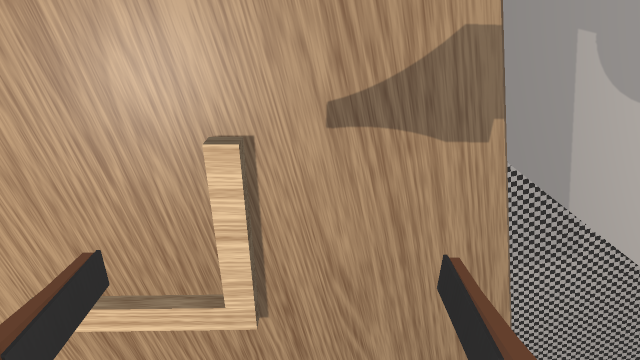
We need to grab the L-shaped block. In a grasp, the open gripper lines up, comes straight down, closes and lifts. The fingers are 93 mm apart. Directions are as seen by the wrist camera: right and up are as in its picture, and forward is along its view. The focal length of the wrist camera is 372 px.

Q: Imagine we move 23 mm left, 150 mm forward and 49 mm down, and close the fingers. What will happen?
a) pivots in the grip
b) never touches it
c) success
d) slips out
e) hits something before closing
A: c

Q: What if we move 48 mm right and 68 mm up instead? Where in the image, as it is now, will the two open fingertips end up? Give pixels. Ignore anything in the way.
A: (278, 23) and (608, 32)
